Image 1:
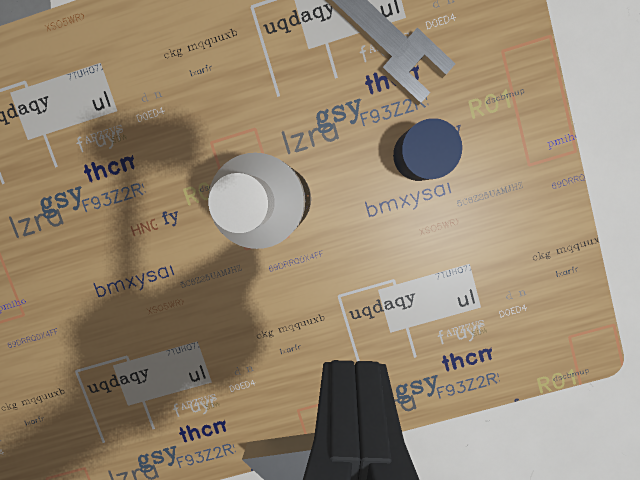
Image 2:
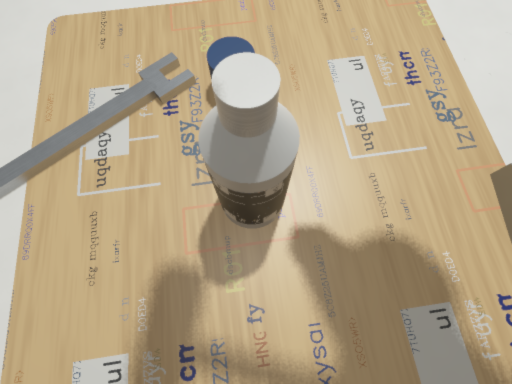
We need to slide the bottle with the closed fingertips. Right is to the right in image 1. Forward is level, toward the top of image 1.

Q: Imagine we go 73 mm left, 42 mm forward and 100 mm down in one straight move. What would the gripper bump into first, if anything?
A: The bottle
